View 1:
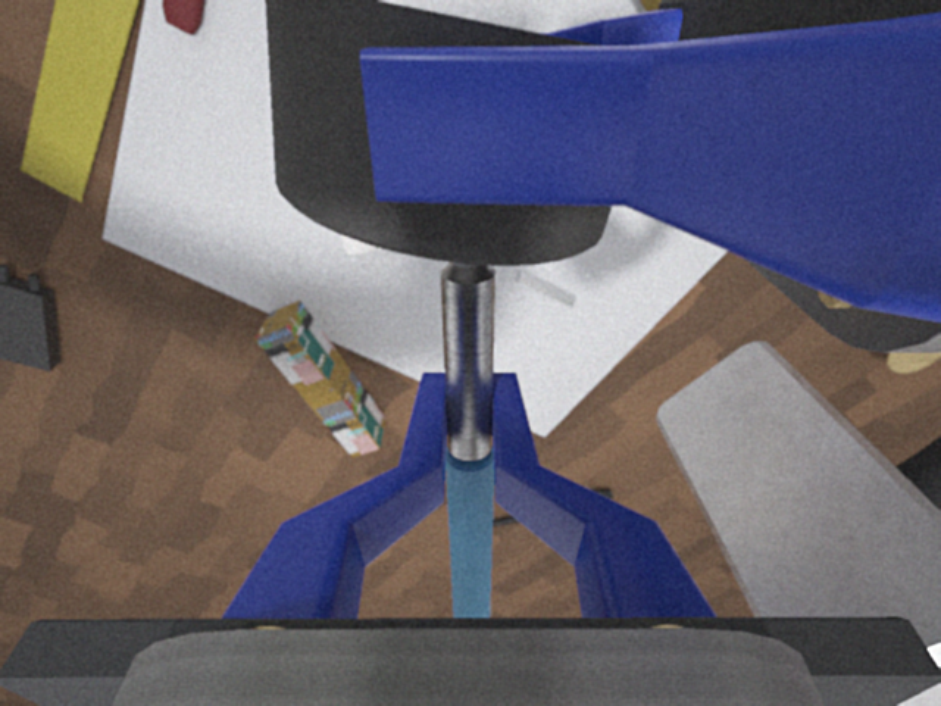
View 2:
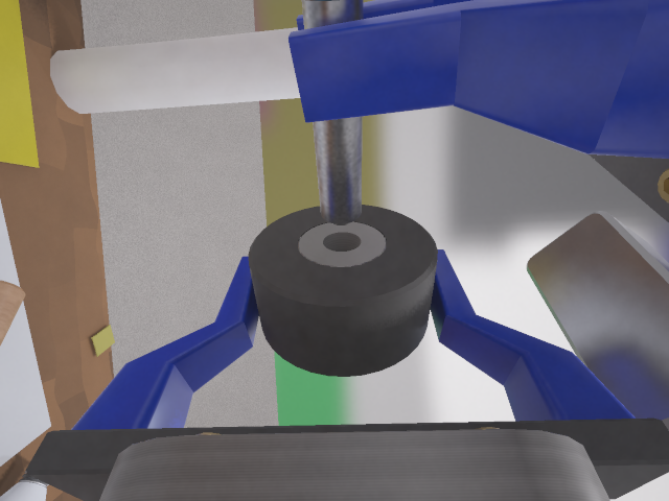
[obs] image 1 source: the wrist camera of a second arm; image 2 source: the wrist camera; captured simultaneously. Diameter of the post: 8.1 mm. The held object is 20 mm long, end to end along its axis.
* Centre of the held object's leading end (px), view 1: (445, 199)
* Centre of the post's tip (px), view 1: (467, 260)
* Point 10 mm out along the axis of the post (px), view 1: (467, 189)
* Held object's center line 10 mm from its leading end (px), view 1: (456, 118)
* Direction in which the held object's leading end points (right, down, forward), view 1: [-0.16, 0.82, 0.55]
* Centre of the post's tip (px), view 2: (341, 218)
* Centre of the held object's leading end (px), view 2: (342, 241)
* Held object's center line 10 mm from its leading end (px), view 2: (343, 276)
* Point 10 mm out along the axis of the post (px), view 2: (342, 254)
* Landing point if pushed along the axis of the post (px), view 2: (340, 210)
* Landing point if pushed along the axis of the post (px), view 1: (447, 260)
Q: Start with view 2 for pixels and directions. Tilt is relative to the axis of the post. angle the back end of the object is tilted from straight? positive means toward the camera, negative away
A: +10°
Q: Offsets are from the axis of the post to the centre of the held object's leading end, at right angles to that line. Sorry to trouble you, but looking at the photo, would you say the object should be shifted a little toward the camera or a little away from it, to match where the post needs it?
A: toward
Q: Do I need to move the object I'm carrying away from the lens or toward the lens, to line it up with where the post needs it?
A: I need to move it toward the lens.
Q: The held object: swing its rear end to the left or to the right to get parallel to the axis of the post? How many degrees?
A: 1° right
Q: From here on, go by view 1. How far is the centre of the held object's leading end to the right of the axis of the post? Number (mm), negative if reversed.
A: -2.9
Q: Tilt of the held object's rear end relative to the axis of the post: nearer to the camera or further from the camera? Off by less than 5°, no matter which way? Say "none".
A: none
